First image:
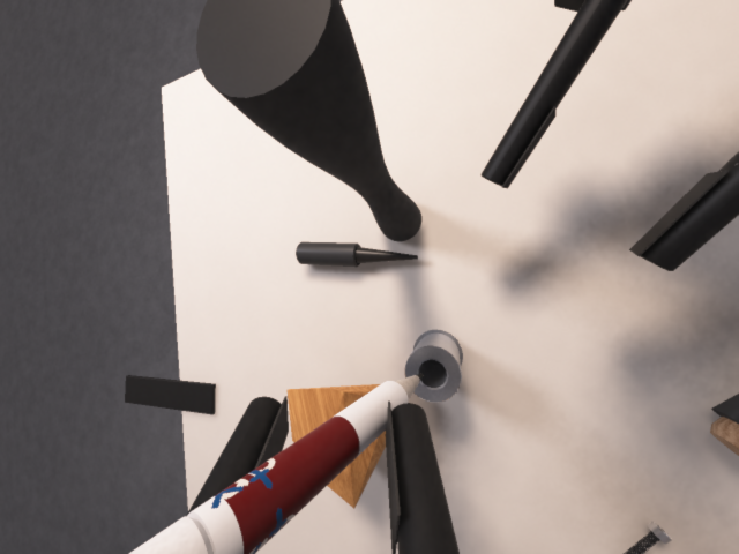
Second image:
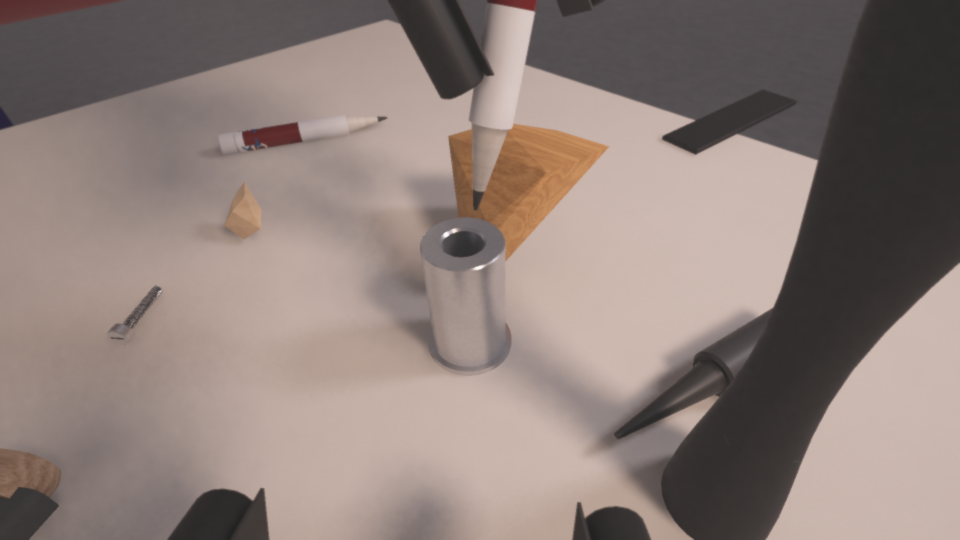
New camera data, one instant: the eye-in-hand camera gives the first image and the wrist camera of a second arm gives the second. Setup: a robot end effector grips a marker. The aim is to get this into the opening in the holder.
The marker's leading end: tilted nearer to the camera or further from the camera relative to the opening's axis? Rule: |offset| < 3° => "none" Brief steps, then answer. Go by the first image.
Leading end at [422, 374]
50 mm back along its center line: [344, 436]
If it were straight, that would be at [399, 432]
The difference has a component of 34.4 px further from the camera
At about 3.88 px/mm, that's 34.4 / 3.88 = 8.9 mm
Its back end leans asin(8.9 / 50) = 10° that way, so its leading end points nearer to the camera
Final answer: Nearer

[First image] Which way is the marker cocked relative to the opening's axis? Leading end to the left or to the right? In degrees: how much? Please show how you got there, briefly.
Leading end at [422, 374]
50 mm back along its center line: [344, 436]
If it were straight, that would be at [399, 432]
The difference has a component of 53.8 px to the left
At about 4.02 px/mm, that's 53.8 / 4.02 = 13.4 mm
Its back end leans asin(13.4 / 50) = 16° that way, so its leading end points to the right
Final answer: 16° right

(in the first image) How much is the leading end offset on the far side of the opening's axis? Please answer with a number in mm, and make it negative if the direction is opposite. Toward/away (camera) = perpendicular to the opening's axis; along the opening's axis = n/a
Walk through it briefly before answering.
The first image: leading end at [422, 374], opening at [432, 374]
The second image: leading end at [475, 209], opening at [462, 241]
Let g be the gap along the axis, d the offset away from the first image's camera, and s the offset to the right in the first image
s ≈ -4.0 mm
In the first image it looks 1.5 mm out along the axis: 0.28 g + 0.96 d + 0.05 s = 1.5
In the second image it looks 8.7 mm out along the axis: 0.78 g + 0.61 d - 0.14 s = 8.7
Solving: g = 11.7 mm, d = -1.6 mm
Final answer: -1.6

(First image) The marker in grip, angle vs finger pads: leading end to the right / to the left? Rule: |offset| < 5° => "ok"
Right
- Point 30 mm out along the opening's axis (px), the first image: [426, 398]
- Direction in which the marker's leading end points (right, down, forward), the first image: [0.57, -0.04, 0.82]
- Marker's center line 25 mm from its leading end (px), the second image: [491, 119]
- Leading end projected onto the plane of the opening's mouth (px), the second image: [477, 242]
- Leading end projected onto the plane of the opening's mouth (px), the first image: [424, 367]
